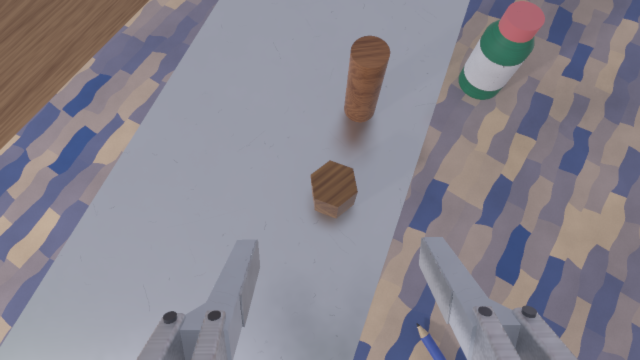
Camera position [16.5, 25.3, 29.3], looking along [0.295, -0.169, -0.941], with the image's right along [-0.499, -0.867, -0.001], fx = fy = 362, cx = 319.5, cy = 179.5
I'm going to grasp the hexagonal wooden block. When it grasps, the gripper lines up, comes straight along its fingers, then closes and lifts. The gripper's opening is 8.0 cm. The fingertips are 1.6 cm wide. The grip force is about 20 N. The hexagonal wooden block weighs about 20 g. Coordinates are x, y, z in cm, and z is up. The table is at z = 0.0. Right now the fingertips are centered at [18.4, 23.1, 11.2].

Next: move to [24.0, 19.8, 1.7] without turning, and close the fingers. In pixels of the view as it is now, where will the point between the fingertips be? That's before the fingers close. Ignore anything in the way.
[332, 189]

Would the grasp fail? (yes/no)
no
